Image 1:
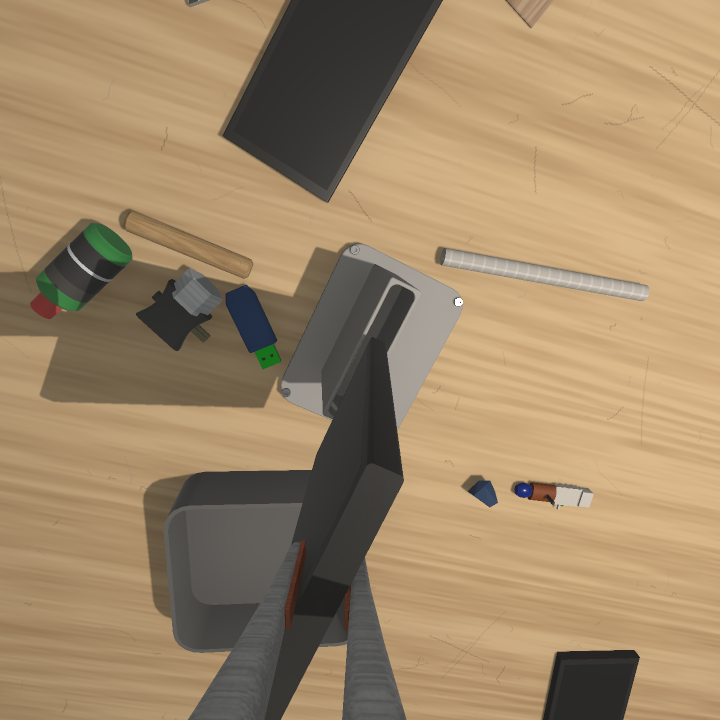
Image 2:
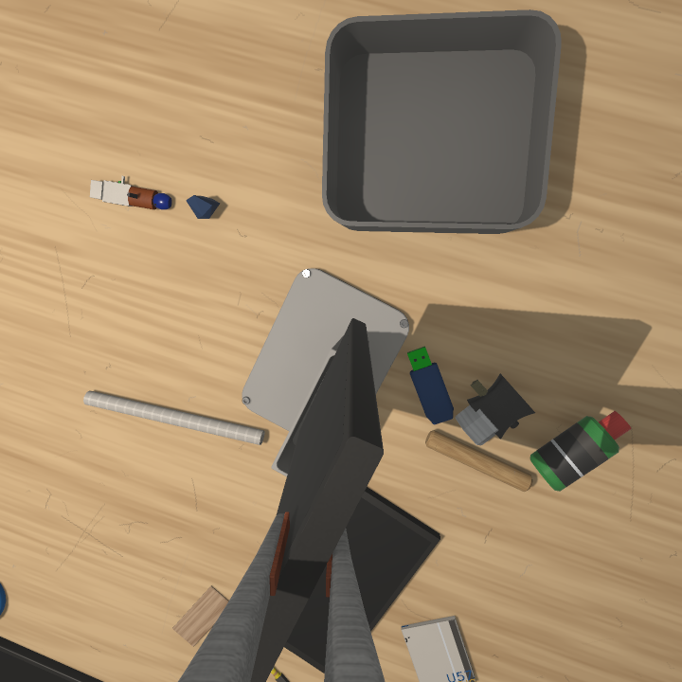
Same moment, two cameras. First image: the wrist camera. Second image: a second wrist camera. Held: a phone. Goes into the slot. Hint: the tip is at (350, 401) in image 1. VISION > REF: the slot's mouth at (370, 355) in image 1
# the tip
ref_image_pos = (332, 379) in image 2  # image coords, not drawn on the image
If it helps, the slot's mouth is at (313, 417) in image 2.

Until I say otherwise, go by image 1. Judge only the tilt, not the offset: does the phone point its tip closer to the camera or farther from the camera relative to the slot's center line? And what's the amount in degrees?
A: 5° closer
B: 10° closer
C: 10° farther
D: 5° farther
D
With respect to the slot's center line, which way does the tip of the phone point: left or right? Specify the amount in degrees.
5° right
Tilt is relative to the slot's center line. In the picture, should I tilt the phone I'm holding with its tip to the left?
Yes
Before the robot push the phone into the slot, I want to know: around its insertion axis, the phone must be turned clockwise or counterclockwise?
Clockwise
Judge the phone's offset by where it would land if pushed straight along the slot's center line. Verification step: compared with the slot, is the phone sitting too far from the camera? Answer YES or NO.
YES
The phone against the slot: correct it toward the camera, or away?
toward the camera
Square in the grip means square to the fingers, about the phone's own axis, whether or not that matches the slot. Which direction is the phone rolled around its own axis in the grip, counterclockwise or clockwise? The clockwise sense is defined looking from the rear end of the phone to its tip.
Clockwise
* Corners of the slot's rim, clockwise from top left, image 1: (393, 281), (417, 293), (350, 423), (326, 413)
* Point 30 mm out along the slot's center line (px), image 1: (378, 374)
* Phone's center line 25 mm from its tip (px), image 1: (347, 419)
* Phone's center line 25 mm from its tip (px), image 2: (329, 396)
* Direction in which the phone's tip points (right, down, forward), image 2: [0.03, -0.22, 0.98]
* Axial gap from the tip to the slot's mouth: 3.3 mm
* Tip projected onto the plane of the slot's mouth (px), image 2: (333, 377)
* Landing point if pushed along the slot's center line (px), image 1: (349, 398)
